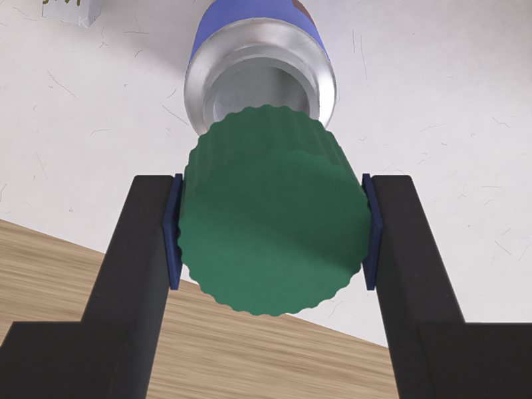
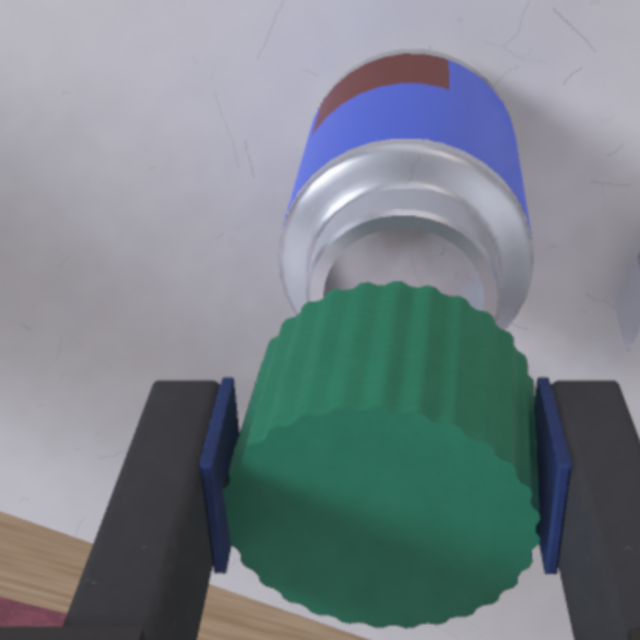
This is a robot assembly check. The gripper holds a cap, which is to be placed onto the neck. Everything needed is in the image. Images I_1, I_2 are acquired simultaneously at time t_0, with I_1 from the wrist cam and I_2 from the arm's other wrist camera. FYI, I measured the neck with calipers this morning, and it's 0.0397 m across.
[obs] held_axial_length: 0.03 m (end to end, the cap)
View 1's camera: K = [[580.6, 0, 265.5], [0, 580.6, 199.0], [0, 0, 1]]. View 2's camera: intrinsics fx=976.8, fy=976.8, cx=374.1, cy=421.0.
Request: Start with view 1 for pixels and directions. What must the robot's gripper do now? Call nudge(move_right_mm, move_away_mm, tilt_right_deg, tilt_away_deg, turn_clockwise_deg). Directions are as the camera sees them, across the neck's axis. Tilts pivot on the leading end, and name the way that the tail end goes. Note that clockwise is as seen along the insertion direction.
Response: nudge(0.1, -4.8, -3, 3, 0)
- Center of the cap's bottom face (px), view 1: (266,183)
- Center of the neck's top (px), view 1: (261,112)
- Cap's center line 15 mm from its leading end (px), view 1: (271,208)
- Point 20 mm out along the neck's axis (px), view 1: (263,138)
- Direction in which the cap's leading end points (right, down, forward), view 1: [-0.08, -0.46, 0.88]
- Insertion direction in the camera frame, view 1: [-0.03, -0.51, 0.86]
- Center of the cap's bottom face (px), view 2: (395,398)
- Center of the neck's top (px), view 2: (403,301)
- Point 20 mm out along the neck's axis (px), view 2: (399,356)
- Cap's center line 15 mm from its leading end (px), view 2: (387,458)
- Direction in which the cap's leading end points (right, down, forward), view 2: [0.10, -0.65, 0.75]
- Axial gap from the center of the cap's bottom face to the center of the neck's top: 40 mm
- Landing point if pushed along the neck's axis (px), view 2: (402,280)
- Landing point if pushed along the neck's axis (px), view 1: (262,126)
